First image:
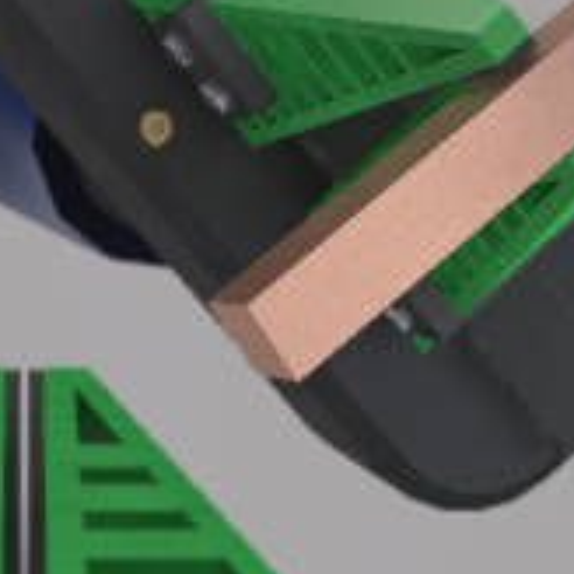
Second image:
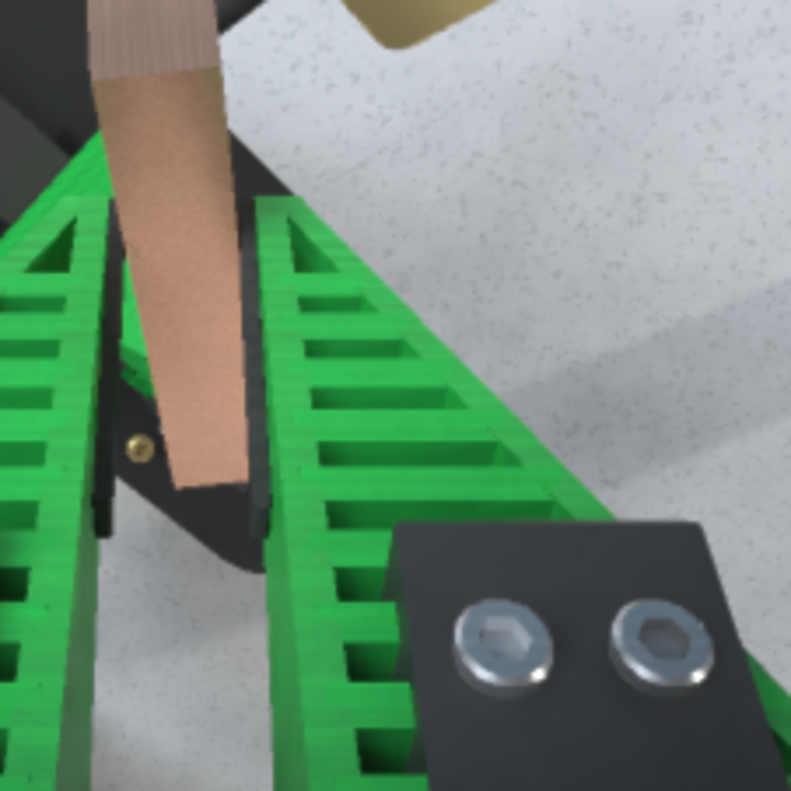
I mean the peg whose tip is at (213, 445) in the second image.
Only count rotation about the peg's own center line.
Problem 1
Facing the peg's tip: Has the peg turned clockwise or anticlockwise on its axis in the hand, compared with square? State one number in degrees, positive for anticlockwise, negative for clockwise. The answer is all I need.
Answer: -4
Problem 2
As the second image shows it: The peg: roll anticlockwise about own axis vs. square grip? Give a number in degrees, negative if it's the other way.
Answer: 4
